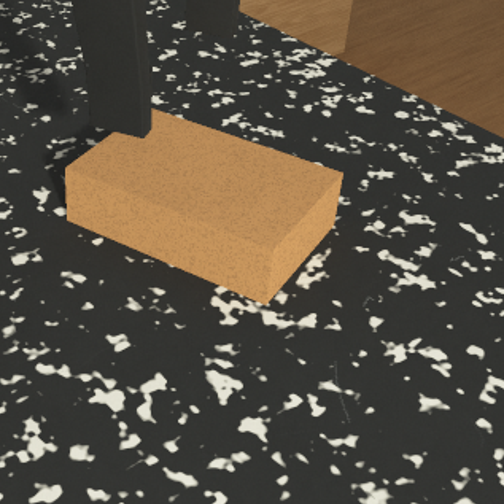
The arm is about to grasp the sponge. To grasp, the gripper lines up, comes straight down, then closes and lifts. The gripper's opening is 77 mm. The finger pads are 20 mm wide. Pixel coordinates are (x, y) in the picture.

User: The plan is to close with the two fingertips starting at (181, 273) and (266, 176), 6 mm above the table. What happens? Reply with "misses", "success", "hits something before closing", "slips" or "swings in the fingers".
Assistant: success
